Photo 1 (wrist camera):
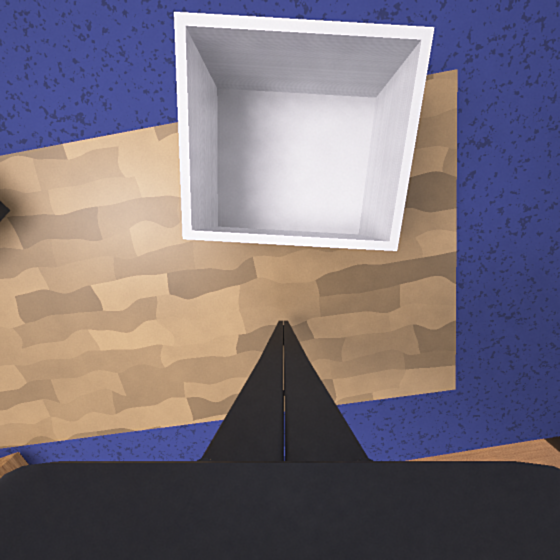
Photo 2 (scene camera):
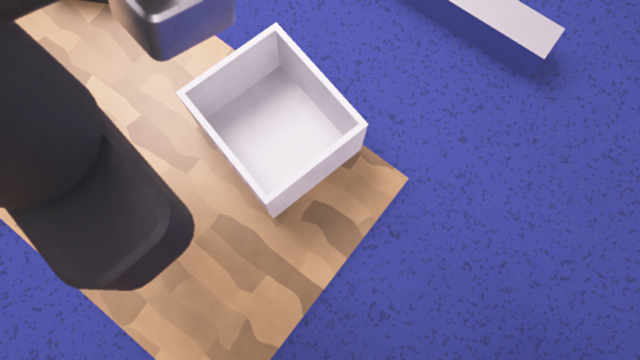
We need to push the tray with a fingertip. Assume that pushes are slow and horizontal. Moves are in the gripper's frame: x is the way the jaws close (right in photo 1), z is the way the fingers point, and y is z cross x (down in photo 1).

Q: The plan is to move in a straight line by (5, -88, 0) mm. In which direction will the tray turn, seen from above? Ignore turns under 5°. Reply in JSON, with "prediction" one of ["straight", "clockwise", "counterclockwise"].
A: {"prediction": "straight"}

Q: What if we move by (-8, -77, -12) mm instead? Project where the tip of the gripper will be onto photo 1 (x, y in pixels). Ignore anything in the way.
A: (267, 201)

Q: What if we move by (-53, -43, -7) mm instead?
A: (194, 262)
